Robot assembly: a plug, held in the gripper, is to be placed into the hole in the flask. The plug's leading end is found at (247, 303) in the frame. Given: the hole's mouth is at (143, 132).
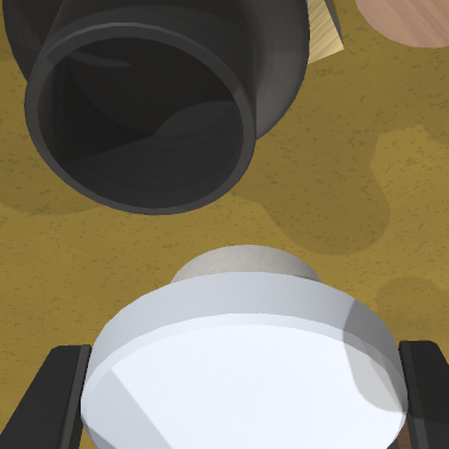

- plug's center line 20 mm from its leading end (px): (247, 400)
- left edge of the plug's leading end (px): (166, 297)
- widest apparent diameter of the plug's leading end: 159 px
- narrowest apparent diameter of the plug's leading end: 108 px
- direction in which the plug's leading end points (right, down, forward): [-0.06, -0.71, 0.71]
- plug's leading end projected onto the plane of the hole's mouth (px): (248, 218)
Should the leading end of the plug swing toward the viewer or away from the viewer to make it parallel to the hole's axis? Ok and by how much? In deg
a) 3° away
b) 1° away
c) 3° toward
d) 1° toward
c
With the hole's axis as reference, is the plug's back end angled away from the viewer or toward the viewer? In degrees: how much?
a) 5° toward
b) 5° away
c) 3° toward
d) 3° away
c
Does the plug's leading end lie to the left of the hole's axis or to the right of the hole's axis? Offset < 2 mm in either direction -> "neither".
right
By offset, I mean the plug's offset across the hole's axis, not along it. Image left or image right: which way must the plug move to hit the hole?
Image left
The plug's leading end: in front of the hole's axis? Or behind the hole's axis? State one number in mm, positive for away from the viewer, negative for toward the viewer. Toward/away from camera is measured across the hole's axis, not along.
17.0
